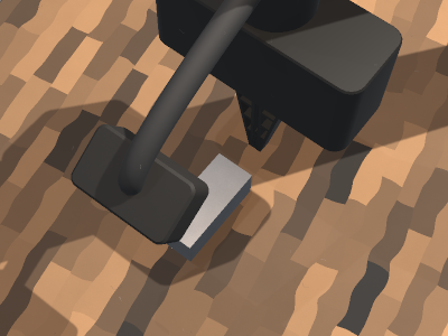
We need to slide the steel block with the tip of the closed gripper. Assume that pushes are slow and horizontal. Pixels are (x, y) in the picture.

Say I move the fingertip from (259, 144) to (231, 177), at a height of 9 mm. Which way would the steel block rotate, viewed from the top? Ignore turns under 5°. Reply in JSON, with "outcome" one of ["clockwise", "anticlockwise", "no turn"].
{"outcome": "no turn"}
